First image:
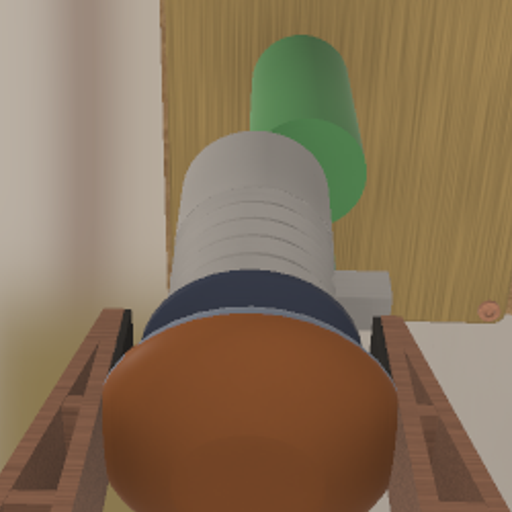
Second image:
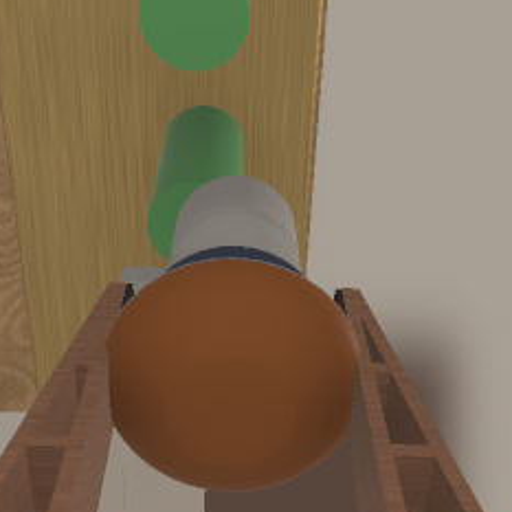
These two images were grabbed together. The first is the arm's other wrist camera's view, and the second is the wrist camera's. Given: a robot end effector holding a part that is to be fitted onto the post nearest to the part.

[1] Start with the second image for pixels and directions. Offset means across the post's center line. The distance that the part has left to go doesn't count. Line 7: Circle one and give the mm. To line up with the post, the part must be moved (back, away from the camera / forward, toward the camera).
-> Back, away from the camera, 2.5 mm
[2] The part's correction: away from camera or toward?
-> Away from the camera.
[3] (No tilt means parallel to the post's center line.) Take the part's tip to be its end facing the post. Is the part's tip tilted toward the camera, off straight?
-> No.
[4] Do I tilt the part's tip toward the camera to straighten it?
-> Yes.
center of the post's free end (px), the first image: (306, 175)
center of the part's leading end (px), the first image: (255, 195)
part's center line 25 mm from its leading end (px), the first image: (253, 266)
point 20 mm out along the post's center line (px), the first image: (310, 218)
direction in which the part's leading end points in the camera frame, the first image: [0.02, -0.61, 0.80]
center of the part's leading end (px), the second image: (235, 232)
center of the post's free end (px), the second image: (194, 226)
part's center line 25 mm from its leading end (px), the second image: (234, 273)
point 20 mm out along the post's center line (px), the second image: (190, 264)
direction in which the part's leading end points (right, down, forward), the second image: [0.02, -0.43, 0.90]
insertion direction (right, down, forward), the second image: [0.02, -0.51, 0.86]
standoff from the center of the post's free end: 6.5 mm
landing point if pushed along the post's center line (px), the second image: (235, 220)
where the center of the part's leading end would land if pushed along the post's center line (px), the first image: (255, 182)
